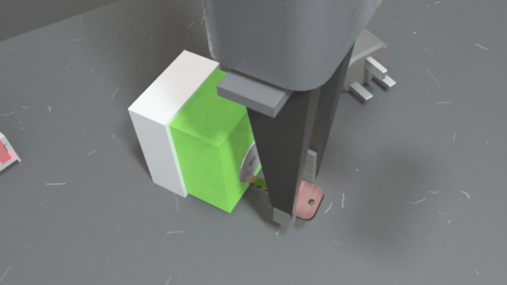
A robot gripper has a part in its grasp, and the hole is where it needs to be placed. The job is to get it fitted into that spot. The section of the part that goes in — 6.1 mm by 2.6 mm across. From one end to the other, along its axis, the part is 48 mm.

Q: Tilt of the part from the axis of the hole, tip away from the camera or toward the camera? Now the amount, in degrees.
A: Away, 5 degrees
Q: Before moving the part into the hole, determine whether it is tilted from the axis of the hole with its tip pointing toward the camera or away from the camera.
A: Away
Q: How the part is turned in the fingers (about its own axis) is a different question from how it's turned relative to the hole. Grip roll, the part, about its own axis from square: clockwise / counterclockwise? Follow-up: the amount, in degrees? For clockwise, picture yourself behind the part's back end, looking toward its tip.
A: Can't tell exactly from this view: somewhere between 1 degree counterclockwise and 48 degrees counterclockwise. I'd look again from closer, or from another side.
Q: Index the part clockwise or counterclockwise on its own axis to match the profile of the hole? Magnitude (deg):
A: Can't tell exactly from this view: somewhere between 35 degrees clockwise and 12 degrees counterclockwise. I'd look again from closer, or from another side.
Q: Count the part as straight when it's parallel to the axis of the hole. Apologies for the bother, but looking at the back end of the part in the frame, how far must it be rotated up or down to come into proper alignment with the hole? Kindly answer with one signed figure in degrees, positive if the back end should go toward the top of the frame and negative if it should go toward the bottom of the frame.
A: -3°
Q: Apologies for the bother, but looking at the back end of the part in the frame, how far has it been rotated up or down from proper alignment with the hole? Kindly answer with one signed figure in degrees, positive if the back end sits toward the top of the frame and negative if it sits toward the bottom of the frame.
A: +3°
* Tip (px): (247, 178)
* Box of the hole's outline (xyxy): [249, 155, 255, 166]
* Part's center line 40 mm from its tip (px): (306, 201)
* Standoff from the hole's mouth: 2.2 mm
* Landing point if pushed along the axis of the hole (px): (243, 177)
